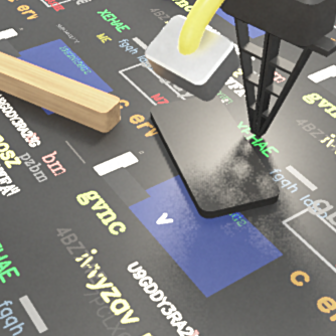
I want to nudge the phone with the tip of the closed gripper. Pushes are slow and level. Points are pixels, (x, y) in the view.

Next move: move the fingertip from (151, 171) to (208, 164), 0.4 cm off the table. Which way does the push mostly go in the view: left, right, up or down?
right

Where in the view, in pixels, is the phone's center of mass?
(210, 151)

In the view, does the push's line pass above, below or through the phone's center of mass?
Below it

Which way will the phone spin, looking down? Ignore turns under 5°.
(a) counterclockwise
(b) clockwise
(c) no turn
a
